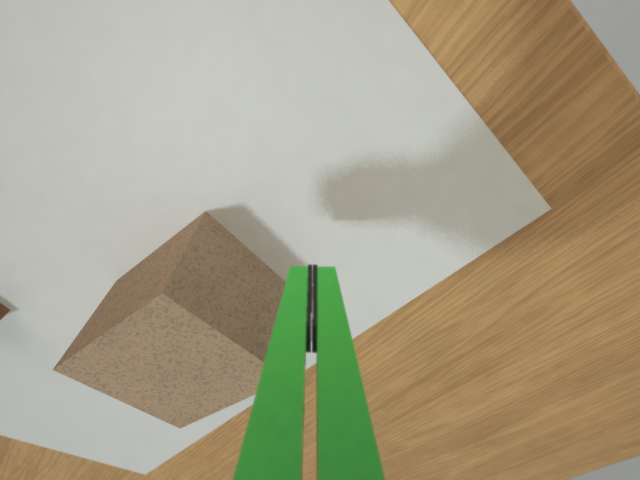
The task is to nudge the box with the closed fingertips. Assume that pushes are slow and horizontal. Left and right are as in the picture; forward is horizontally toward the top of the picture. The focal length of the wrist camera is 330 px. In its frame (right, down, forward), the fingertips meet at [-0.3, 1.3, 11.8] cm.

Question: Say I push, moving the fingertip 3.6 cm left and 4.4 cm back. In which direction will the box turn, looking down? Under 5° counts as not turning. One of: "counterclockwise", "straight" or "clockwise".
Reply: clockwise
